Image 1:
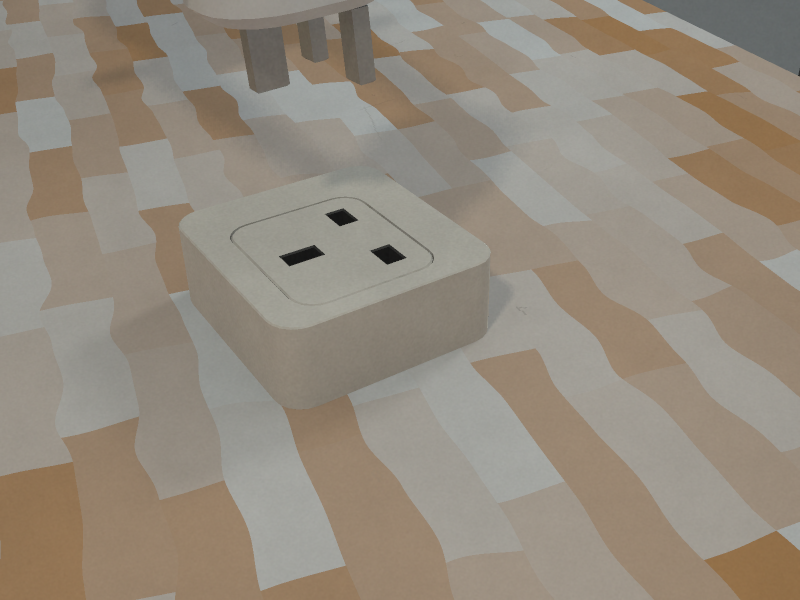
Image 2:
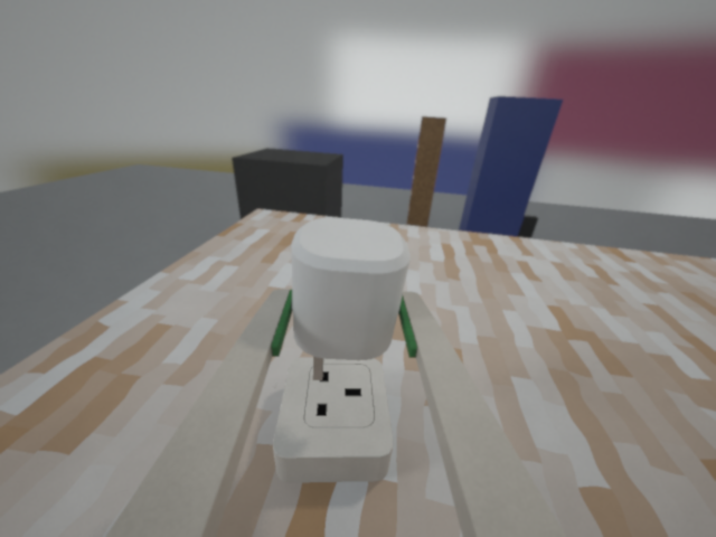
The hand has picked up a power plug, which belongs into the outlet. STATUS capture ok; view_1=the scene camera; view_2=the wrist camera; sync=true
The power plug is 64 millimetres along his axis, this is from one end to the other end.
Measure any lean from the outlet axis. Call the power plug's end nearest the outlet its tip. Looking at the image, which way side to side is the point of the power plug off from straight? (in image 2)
Left
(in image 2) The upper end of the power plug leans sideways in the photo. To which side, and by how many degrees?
Right, 2.5°
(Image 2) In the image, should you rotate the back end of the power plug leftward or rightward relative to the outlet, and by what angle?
Leftward, 2.5°
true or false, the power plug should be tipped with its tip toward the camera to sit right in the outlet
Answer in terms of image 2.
true
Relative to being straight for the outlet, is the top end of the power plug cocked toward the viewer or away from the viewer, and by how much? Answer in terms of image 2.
Toward the viewer, 3.9°
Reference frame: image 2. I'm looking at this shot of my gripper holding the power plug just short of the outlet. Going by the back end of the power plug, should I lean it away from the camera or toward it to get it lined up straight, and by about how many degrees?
Away from the camera, 3.9°
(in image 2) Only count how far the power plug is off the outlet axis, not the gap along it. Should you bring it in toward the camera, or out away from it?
Out away from it
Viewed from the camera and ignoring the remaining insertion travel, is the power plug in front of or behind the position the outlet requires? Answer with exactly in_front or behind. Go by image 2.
in_front
